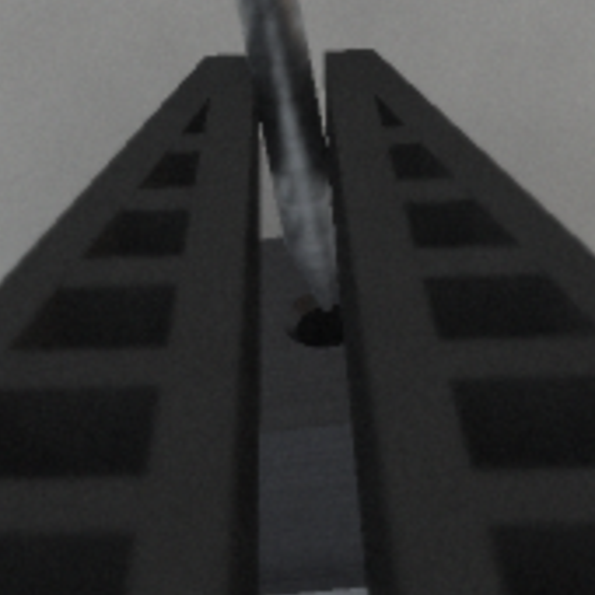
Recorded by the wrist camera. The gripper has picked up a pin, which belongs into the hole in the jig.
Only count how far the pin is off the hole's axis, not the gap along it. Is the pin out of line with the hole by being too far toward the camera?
Yes
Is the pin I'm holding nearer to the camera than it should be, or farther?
It's nearer than it should be.
